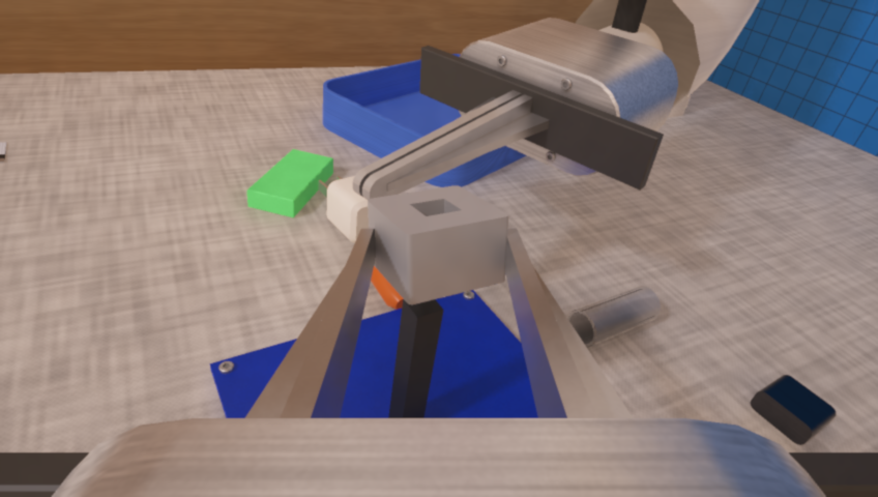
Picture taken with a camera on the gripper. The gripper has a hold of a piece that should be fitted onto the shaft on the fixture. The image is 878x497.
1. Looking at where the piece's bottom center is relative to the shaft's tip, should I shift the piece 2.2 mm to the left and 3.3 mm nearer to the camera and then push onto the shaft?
No. That move goes the wrong way. Swing the piece's rear end 8 degrees to the right and 11 degrees nearer to the camera, pivoting on its bottom. Roll it 5 degrees anticlockwise, as seen from its rear end. Shift the piece 2.2 mm to the left and 3.3 mm further from the camera. Then push it straight on.

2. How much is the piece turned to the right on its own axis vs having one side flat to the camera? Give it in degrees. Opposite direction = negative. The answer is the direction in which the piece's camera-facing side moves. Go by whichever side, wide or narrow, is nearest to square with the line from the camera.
26

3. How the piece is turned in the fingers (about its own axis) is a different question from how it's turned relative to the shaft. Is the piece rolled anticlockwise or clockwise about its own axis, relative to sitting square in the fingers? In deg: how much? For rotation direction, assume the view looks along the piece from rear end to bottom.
26 degrees anticlockwise
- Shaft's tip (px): (423, 304)
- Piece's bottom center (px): (435, 271)
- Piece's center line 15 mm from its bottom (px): (435, 224)
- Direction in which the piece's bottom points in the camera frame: [0.00, 0.91, 0.41]
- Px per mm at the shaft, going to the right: 3.1
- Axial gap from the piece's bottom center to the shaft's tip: 16.4 mm
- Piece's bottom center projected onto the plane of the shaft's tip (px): (429, 312)
